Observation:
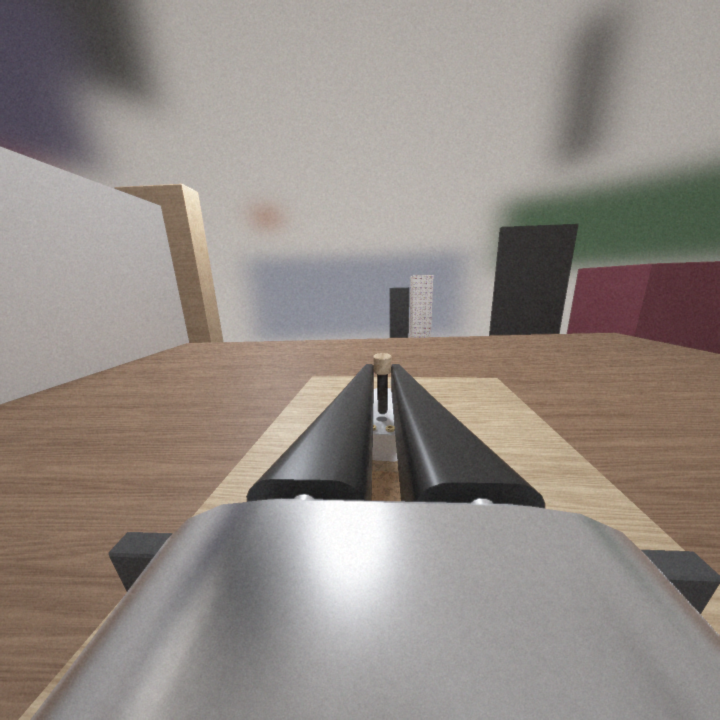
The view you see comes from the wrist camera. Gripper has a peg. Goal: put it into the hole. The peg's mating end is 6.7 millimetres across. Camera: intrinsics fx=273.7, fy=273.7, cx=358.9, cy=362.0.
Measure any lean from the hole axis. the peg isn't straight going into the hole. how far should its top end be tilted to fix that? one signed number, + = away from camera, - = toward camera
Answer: +4°

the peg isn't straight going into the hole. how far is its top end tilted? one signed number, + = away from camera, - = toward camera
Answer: -4°

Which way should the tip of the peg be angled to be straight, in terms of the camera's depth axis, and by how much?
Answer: Toward the camera, 4°

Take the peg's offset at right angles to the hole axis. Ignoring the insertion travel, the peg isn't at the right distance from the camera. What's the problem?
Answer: It's too far from the camera.

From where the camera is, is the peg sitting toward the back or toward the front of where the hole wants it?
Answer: back

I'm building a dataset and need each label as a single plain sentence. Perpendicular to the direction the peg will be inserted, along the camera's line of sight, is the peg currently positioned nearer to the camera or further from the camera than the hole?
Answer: It is positioned further from the camera.
